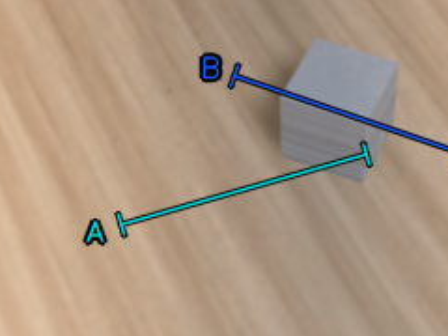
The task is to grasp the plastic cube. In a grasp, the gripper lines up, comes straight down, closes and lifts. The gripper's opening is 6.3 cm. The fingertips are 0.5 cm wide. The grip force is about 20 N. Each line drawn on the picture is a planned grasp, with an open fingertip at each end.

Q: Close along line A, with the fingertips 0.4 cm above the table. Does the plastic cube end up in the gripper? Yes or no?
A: No
